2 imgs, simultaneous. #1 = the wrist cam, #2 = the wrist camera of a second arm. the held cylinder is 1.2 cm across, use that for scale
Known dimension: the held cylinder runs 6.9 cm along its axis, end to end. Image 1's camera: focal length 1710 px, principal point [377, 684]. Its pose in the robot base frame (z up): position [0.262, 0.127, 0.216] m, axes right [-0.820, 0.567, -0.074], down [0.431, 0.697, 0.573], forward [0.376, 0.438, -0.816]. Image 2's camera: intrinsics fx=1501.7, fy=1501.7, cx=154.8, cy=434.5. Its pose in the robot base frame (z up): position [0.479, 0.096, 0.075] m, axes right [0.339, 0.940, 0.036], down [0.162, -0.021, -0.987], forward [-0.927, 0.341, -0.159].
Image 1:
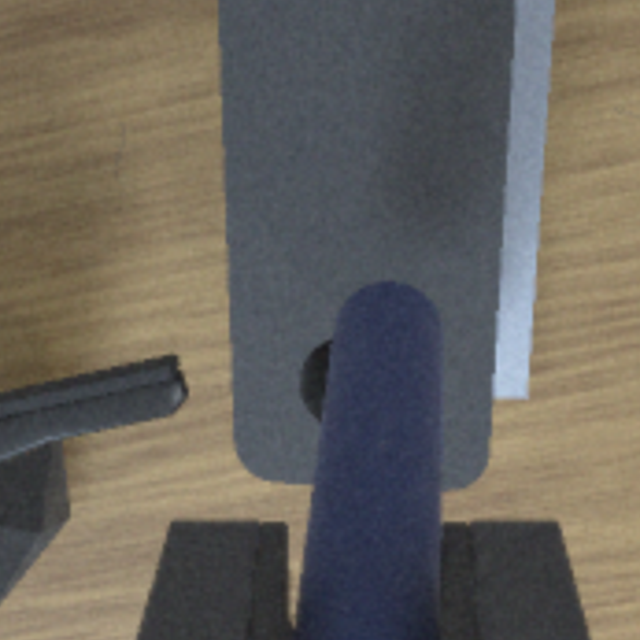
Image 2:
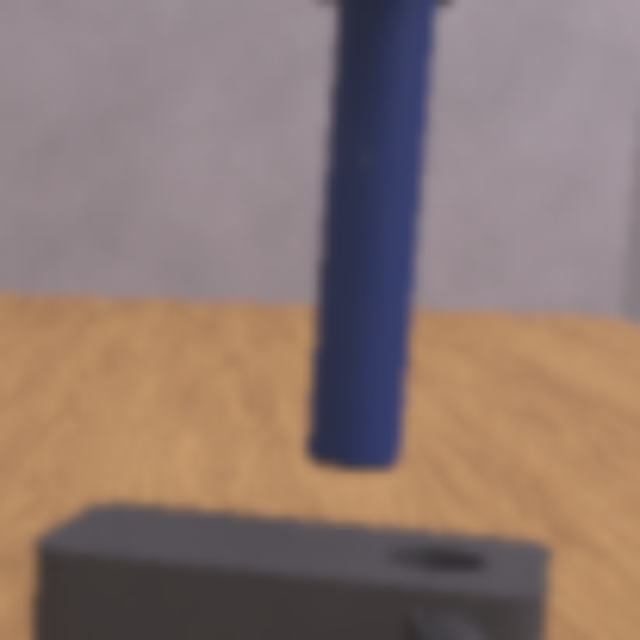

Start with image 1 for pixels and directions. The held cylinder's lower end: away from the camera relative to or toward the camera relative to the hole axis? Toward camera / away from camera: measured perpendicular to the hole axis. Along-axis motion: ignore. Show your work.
Image 1: tip at [389, 330], hole at [352, 385]
Image 2: tip at [352, 466], hole at [435, 559]
Let g be the gap along the axis, d the offset away from image 1's camera, and s the offset to the right in image 1
s ≈ 2.9 mm
In image 1 it looks -6.7 mm out along the axis: 0.43 g + 0.9 d - 0.02 s = -6.7
In image 2 it looks 10.7 mm out along the axis: 0.97 g - 0.05 d + 0.22 s = 10.7
Solving: g = 9.8 mm, d = -12.0 mm
Answer: toward
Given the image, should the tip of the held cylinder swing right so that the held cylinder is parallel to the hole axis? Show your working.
Tip at [389, 330]
50 mm back along its center line: [371, 574]
If it were straight, that would be at [349, 567]
The difference has a component of 22.8 px right
At about 11.76 px/mm, that's 22.8 / 11.76 = 1.9 mm
Its tail end leans asin(1.9 / 50) = 2° that way, so its tip points left
Answer: yes
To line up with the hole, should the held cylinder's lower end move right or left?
left
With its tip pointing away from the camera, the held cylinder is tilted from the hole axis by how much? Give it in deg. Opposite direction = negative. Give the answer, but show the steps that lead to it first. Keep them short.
If it were straight, the held cylinder would be seen about 24° from end-on
It's seen about 24° from end-on
Its tail end leans 24 - 24 = 0°
Answer: 0
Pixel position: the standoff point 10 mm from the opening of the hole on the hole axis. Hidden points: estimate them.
[345, 423]
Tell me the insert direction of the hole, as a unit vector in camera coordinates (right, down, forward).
[0.07, -0.57, 0.82]
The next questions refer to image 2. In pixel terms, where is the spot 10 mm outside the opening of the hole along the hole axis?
[441, 477]
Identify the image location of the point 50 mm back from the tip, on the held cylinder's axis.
[383, 55]
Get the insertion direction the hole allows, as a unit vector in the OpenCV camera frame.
[-0.04, 0.99, 0.16]
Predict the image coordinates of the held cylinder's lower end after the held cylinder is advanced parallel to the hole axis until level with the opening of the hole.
[347, 541]
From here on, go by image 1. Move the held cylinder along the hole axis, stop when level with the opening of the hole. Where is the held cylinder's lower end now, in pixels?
[395, 295]
